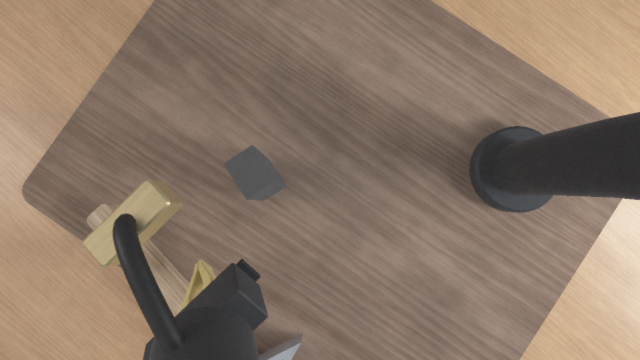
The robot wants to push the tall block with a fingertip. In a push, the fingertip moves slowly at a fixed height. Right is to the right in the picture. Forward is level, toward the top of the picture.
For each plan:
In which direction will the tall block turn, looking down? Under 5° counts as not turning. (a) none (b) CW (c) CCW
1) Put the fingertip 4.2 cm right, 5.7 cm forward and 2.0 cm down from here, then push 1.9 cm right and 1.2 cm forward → c
